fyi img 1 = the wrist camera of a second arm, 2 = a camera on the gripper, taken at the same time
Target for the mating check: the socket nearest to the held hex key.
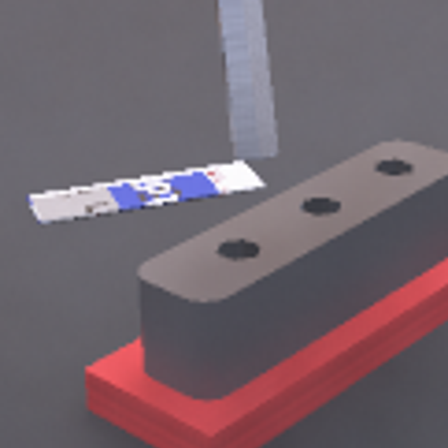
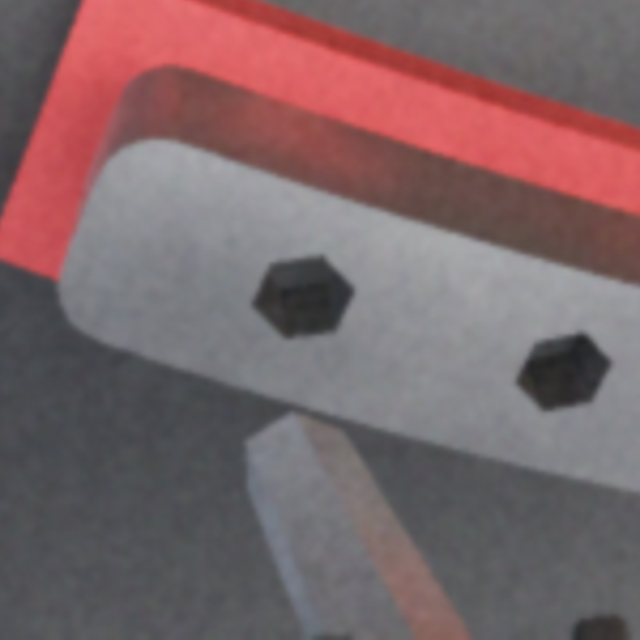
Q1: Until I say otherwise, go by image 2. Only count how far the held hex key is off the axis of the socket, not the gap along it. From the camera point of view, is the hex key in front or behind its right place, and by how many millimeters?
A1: Behind, 4 mm
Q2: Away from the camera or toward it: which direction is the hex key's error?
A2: Away from the camera.
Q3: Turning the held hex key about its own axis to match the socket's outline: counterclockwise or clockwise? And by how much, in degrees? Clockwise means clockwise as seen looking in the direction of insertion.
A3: clockwise, 23°
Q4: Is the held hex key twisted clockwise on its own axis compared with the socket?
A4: no
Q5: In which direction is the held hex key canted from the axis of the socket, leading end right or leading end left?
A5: left
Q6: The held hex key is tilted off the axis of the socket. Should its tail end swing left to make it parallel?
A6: yes
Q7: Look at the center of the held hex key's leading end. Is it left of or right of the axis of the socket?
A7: left
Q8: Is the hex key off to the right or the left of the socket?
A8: It's off to the left.
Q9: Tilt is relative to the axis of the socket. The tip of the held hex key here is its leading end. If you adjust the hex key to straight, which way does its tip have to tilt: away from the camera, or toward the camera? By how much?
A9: Toward the camera, 10 degrees
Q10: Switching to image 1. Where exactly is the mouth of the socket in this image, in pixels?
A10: (238, 249)
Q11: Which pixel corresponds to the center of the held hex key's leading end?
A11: (256, 157)
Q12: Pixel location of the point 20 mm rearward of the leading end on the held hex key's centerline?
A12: (241, 31)
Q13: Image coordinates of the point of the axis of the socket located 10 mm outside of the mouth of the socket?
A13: (238, 196)
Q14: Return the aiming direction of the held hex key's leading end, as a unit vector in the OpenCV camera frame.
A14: [0.15, 0.94, 0.32]
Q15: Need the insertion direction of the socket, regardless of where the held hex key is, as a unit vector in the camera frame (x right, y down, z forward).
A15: [0.05, 0.86, 0.51]
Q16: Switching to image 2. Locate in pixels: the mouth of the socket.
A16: (303, 297)
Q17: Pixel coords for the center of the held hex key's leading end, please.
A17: (294, 458)
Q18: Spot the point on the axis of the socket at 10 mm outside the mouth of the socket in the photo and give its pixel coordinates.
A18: (308, 359)
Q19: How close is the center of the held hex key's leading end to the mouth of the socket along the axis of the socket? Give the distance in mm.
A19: 18 mm
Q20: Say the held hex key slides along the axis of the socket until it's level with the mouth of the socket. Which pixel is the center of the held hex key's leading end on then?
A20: (287, 337)
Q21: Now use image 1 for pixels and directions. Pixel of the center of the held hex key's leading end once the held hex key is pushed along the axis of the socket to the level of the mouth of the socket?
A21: (256, 256)
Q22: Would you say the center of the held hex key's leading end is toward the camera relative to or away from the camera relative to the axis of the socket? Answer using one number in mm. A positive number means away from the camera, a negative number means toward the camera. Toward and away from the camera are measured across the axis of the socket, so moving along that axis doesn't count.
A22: -2
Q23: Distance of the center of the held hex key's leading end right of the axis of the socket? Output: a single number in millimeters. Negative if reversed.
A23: 3
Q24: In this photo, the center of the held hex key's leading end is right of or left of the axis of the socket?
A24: right
